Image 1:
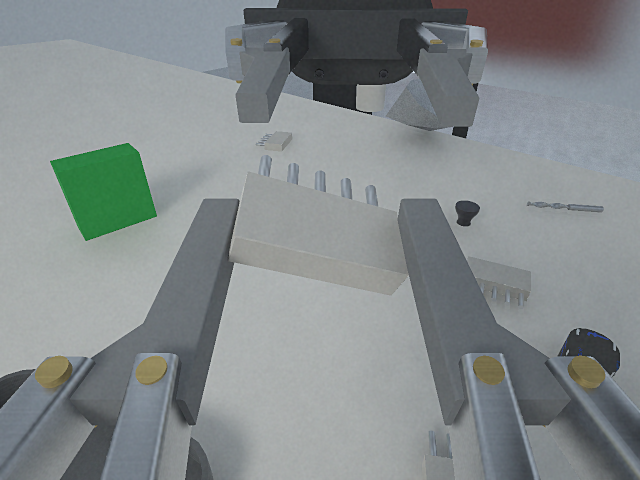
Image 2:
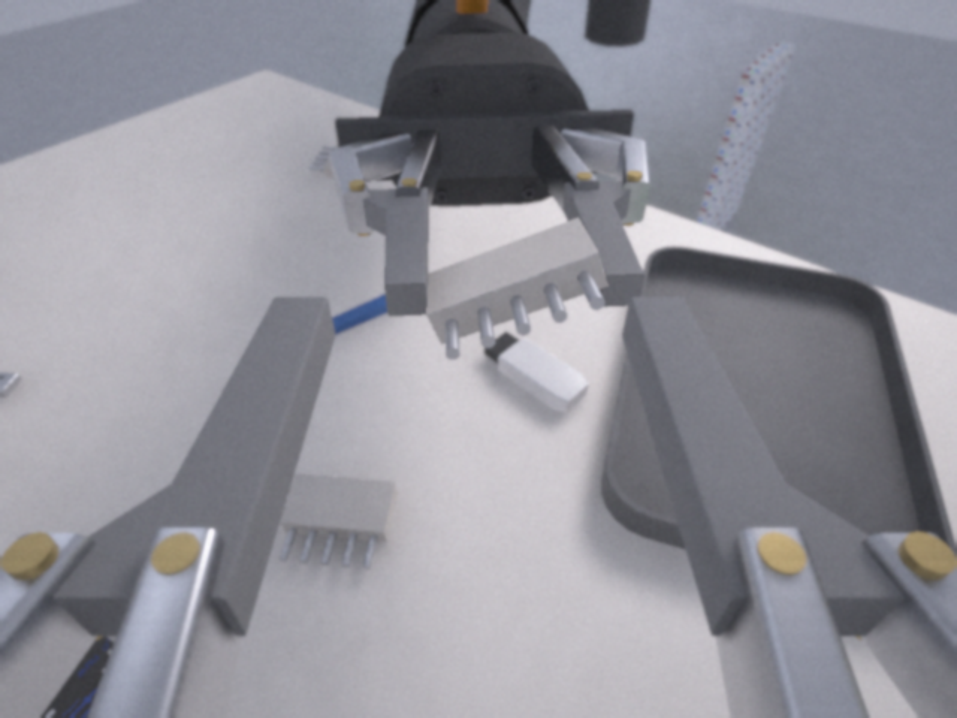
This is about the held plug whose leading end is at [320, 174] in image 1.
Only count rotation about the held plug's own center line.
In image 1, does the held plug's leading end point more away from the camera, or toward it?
away

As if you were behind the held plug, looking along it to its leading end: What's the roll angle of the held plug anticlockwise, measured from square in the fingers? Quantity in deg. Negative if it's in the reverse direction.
-20

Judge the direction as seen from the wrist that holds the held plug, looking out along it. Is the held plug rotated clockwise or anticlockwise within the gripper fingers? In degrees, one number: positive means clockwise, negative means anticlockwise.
+20

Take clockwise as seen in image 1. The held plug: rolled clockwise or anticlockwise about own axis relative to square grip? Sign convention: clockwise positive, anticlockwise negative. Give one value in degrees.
+20

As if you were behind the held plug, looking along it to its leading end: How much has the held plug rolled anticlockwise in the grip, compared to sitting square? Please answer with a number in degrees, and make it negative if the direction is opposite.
-20
